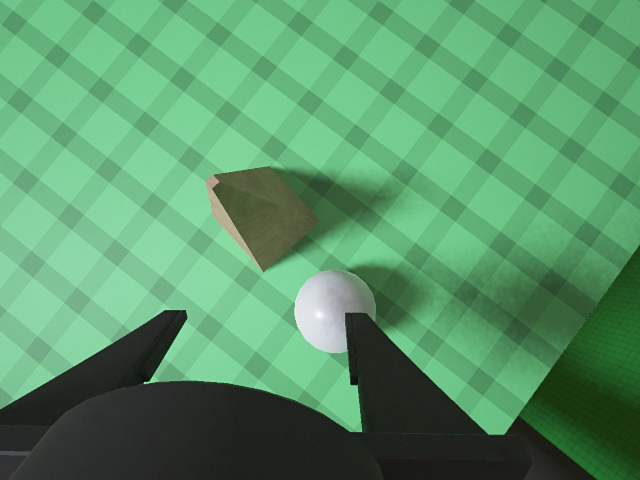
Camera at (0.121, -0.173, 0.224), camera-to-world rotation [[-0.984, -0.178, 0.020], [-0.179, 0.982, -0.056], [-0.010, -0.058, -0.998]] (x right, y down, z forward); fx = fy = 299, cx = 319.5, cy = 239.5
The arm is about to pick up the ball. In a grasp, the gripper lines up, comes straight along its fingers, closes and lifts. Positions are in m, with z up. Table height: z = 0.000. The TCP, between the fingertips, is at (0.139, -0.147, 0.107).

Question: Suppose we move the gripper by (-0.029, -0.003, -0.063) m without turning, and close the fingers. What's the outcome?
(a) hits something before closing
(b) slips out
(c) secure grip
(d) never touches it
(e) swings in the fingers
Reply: b
